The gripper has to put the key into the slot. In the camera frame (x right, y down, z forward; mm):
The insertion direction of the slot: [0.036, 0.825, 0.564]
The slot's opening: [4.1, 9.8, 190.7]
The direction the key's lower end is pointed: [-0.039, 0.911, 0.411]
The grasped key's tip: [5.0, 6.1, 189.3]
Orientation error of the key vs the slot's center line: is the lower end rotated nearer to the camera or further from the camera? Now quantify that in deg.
Nearer, 10°
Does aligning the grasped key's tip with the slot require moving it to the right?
No
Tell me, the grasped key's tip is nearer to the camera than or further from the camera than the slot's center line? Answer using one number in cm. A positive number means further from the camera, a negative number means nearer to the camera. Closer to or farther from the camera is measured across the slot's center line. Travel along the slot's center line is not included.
0.10
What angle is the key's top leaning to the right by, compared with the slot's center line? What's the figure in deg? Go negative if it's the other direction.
4
